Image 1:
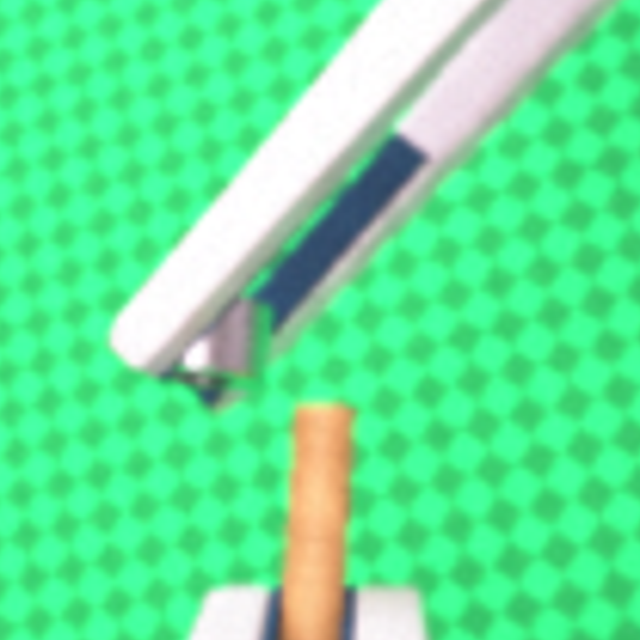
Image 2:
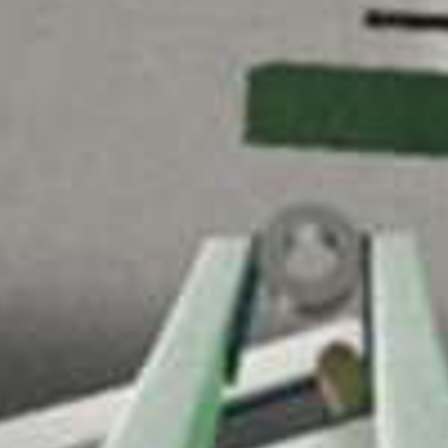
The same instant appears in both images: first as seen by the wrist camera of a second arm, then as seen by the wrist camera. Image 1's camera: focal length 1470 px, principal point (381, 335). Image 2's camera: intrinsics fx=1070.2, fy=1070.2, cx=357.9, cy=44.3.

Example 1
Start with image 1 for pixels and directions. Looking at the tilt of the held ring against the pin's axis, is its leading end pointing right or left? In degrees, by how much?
left, 1.6 degrees
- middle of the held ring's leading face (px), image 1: (197, 379)
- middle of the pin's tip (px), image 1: (325, 408)
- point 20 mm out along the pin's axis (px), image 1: (336, 222)
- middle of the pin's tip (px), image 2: (338, 363)
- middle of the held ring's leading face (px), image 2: (312, 268)
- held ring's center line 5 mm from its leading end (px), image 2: (310, 258)
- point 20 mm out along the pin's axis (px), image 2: (326, 327)
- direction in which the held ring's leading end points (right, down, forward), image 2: [0.01, 0.47, 0.88]
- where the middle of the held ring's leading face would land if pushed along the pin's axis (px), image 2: (313, 273)
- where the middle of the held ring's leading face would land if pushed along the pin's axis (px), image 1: (195, 400)
